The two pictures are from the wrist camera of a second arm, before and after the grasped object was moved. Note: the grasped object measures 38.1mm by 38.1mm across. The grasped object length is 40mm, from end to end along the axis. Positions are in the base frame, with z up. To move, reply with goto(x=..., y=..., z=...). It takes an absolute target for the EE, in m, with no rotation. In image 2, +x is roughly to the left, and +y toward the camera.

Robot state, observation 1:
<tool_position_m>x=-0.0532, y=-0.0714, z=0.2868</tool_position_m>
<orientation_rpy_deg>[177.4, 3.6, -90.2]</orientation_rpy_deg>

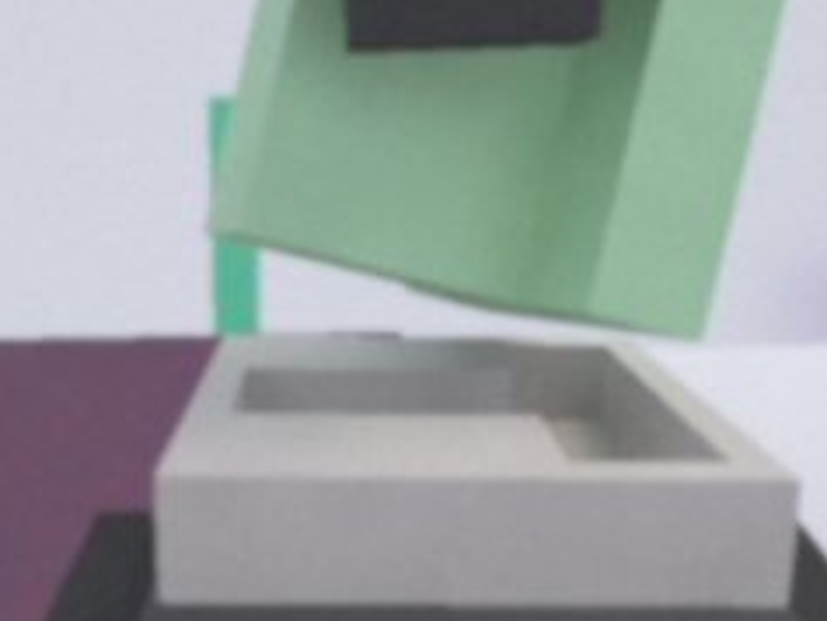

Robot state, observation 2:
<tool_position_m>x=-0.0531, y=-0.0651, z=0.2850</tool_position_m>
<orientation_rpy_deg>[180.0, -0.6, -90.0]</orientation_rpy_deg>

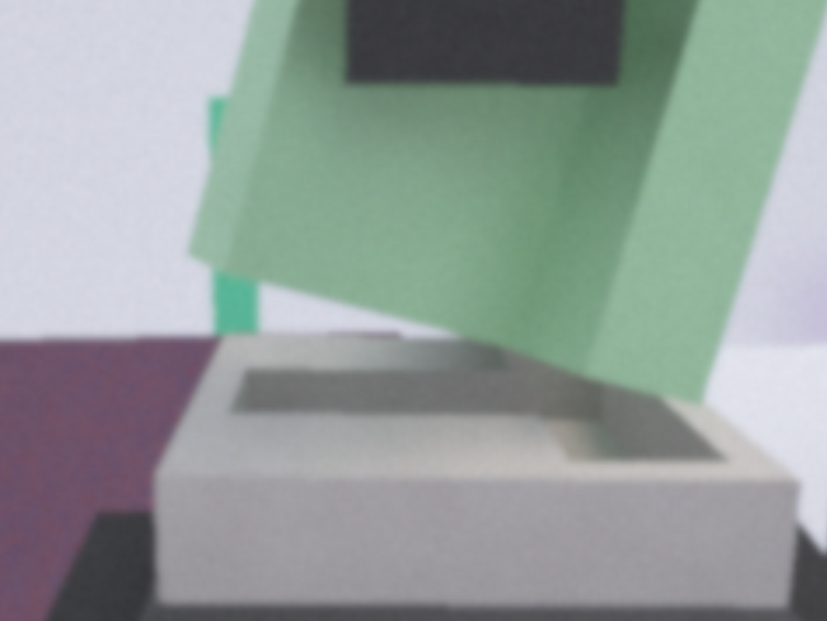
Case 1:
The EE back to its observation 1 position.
goto(x=-0.0532, y=-0.0714, z=0.2868)
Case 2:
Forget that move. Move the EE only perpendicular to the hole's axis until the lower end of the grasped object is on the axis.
goto(x=-0.0574, y=-0.0649, z=0.2850)
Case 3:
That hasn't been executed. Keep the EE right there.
goto(x=-0.0531, y=-0.0651, z=0.2850)
